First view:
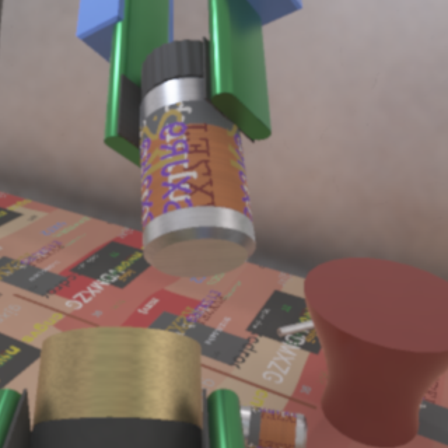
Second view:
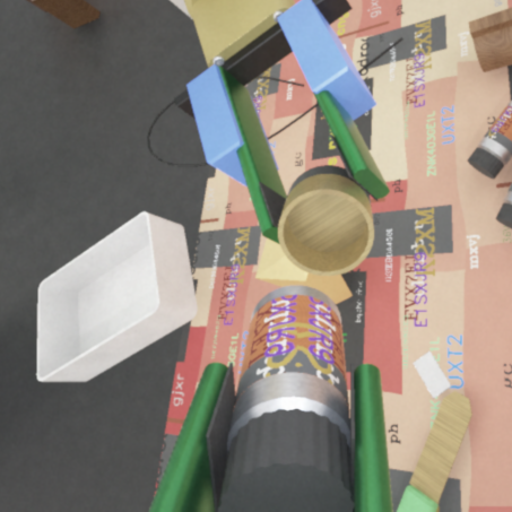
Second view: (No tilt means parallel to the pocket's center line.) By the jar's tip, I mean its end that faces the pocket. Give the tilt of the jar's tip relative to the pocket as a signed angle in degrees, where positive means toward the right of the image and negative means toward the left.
-4°

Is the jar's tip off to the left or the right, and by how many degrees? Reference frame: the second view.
The left, 4°

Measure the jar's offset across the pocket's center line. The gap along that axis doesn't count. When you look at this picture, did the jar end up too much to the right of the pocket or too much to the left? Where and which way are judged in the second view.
left

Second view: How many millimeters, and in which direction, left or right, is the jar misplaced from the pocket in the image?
5.5 mm, left

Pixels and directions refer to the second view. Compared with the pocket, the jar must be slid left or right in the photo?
Right

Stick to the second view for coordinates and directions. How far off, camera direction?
17.6 mm too far from the camera.

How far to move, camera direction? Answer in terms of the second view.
17.6 mm toward the camera.

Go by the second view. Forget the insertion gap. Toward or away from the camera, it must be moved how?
Toward the camera
